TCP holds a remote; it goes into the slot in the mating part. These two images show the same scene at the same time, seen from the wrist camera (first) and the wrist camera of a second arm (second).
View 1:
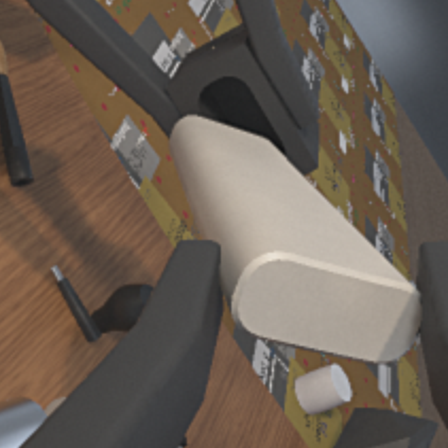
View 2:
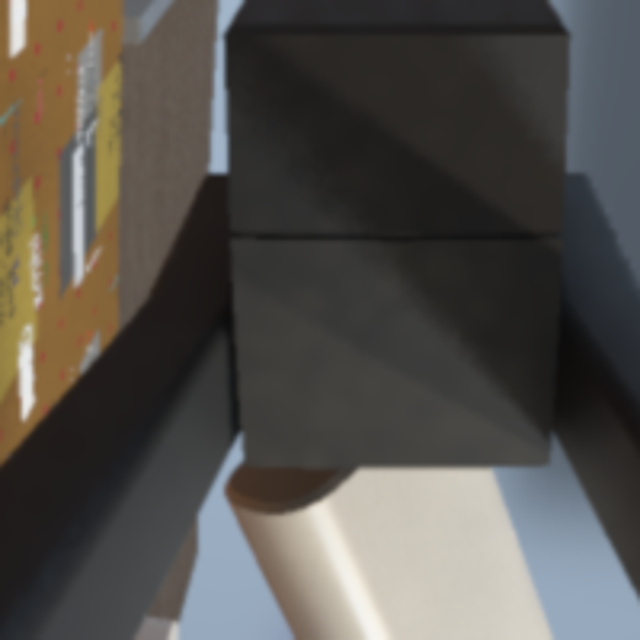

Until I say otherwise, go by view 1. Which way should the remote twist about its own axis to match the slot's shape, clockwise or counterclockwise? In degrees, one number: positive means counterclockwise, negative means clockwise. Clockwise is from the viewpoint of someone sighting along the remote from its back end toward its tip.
-39
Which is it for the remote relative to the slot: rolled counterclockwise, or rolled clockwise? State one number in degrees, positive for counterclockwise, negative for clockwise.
+39
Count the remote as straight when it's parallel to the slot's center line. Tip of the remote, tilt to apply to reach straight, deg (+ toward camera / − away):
12°
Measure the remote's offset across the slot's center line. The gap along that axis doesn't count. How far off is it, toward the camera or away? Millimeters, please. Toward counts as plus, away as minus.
-5.4 mm
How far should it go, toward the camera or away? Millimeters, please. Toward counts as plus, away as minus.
+5.4 mm
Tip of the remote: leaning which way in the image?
Left
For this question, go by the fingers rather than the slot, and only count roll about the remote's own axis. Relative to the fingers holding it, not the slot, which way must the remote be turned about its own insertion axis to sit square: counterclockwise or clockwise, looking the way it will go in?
Counterclockwise
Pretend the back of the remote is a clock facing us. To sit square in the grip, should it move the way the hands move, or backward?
It should move backward, 20°.
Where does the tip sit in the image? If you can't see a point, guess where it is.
(222, 150)
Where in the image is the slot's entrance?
(242, 128)
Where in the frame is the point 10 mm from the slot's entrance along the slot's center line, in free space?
(239, 138)
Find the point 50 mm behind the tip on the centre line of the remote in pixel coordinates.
(249, 191)
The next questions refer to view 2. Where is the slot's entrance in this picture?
(396, 353)
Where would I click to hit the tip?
(341, 421)
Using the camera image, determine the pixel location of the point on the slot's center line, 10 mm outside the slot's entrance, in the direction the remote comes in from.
(396, 423)
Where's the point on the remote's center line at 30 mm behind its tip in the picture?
(412, 594)
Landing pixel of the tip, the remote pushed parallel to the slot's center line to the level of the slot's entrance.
(339, 350)
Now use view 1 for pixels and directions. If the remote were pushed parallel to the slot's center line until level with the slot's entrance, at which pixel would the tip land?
(225, 139)
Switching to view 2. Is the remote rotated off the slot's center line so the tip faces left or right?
Left
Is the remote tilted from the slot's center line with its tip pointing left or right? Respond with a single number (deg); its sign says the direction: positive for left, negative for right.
+17
